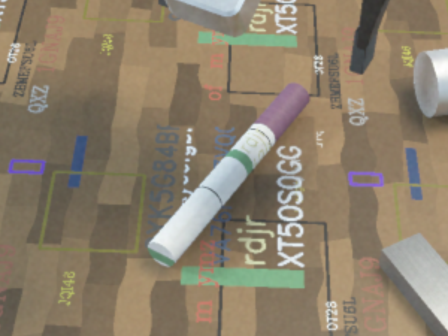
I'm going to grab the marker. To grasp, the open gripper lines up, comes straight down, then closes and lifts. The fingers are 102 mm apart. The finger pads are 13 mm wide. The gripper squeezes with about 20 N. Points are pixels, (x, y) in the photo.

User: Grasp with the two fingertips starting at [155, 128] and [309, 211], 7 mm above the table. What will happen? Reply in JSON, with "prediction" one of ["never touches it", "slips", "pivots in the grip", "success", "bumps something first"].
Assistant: {"prediction": "success"}
